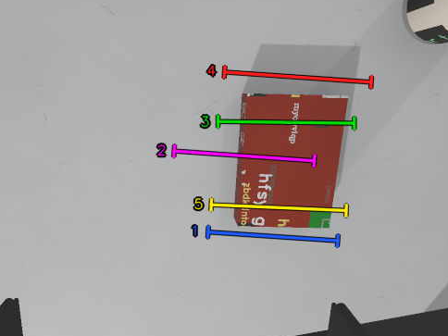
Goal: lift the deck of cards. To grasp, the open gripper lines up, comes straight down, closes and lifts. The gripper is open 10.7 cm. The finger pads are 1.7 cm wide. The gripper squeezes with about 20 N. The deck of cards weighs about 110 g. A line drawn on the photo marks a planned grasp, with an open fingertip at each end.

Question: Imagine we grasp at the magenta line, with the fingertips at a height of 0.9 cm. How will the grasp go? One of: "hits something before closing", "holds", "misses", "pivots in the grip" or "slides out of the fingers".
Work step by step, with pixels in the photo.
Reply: Open fingertips: (174, 150) and (314, 160)
Way in: a finger hits the deck of cards at (323, 152).
Answer: hits something before closing
